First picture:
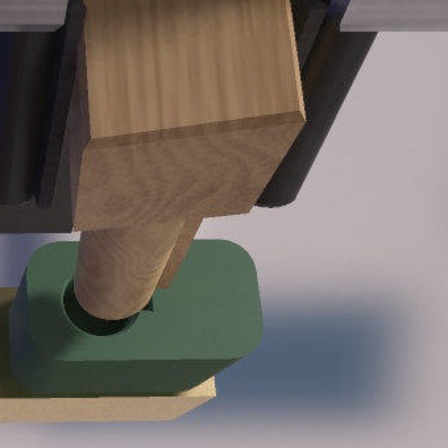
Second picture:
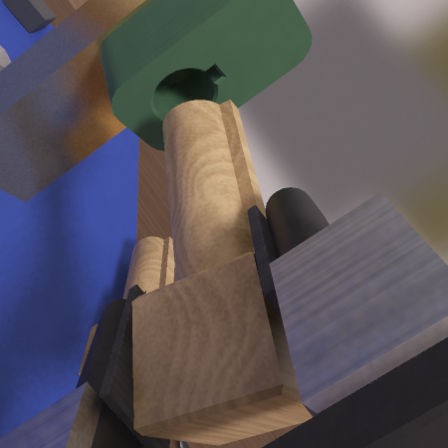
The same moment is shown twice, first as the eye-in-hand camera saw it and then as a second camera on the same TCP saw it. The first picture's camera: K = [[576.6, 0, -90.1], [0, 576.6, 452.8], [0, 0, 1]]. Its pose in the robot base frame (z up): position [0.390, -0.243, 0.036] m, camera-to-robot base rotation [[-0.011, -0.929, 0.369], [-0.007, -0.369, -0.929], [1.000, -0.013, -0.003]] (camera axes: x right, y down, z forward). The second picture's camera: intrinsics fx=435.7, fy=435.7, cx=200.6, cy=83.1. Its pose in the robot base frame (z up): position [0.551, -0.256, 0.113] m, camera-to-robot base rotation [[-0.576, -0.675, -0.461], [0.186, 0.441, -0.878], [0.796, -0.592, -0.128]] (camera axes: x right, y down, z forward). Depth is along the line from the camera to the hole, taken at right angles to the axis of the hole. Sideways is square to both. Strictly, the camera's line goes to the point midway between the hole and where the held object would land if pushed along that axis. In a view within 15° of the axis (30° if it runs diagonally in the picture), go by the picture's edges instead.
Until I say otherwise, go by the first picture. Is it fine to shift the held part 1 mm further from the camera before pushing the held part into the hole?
Not yet. Swing the held part's rear end 9.0° to the right and 7.2° further from the camera, pivoting on its tip. Then make that move, and guide it straight in.
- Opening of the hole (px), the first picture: [100, 300]
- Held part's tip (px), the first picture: [112, 285]
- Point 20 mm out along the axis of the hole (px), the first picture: [127, 263]
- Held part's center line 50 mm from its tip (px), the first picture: [151, 154]
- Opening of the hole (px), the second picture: [185, 97]
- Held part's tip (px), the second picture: [195, 121]
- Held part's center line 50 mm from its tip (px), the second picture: [223, 292]
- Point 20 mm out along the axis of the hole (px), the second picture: [204, 139]
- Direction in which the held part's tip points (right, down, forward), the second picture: [-0.13, -0.67, 0.73]
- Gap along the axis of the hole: 11 mm
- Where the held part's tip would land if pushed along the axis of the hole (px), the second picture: [185, 99]
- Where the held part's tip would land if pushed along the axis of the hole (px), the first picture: [99, 303]
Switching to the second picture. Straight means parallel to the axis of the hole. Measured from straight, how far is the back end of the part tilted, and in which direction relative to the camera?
3.5°, away from the camera
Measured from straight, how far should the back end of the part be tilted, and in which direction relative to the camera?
3.5°, toward the camera
